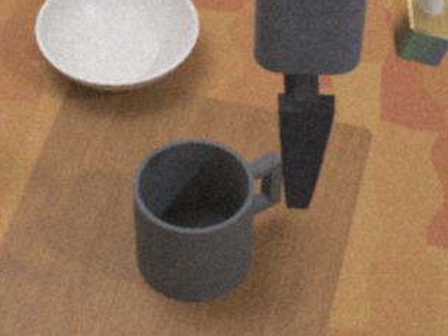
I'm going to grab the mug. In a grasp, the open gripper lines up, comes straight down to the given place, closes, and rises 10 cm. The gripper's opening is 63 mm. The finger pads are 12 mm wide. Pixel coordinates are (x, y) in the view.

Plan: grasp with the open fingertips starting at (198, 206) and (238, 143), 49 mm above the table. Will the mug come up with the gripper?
Yes.
